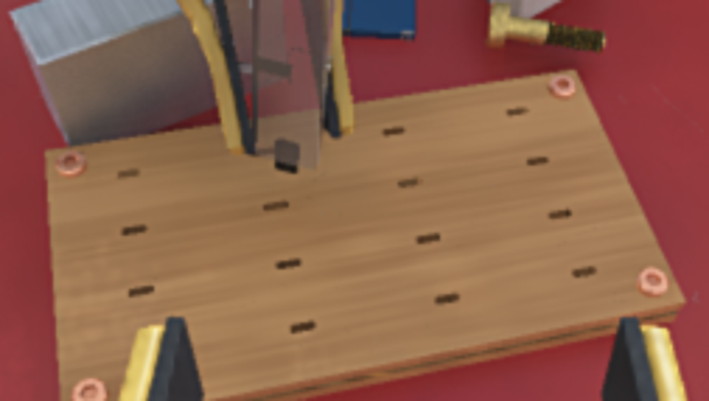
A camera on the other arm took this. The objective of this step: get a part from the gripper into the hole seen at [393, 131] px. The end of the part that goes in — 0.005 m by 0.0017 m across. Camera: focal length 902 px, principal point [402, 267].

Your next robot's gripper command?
Swing the part's top 5 degrees left, pivoting on its tip. Roll it 26 degrees counterclockwise, as seen from its top. Move the part 23.2 mm right and 17.8 mm away from the camera. Then slide it straight in.
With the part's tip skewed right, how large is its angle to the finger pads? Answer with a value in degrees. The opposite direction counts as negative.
-7
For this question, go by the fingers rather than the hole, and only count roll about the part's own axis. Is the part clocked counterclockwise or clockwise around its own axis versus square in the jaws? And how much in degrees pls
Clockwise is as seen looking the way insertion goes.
Can't tell exactly from this view: probably between 42 degrees clockwise and 4 degrees clockwise. A closer look or another angle would help.
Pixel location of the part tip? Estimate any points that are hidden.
[286, 169]
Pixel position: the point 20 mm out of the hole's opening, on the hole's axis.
[398, 68]
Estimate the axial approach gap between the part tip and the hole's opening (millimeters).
8.8 mm
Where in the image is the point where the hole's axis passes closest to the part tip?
[395, 105]
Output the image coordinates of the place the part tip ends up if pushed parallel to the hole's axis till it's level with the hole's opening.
[288, 194]
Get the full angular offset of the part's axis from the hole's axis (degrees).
5 degrees
